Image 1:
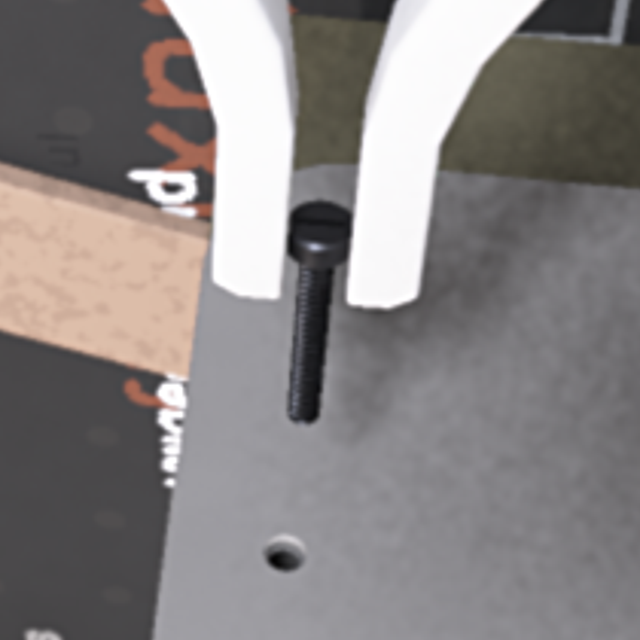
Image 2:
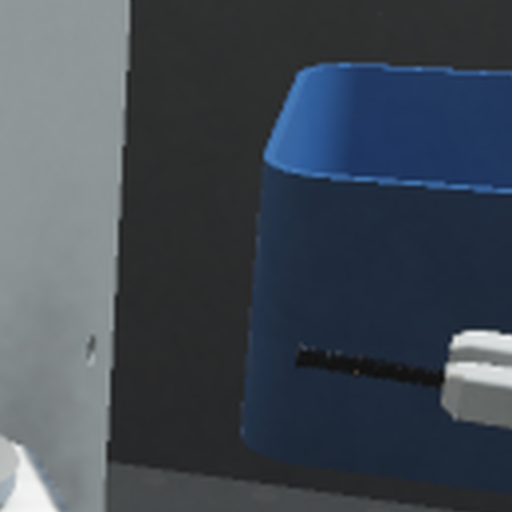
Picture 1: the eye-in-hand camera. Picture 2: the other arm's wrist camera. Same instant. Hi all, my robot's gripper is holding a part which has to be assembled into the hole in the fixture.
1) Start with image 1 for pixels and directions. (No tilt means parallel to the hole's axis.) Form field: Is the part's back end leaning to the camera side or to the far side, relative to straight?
The back end leans 2° to the far side.
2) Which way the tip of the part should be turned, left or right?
It should be turned to the left.
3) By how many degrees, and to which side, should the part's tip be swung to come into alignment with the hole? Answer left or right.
2 degrees, left
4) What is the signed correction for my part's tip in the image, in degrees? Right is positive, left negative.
-2°
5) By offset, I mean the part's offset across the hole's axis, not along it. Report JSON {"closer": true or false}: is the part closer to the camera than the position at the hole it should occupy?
{"closer": true}
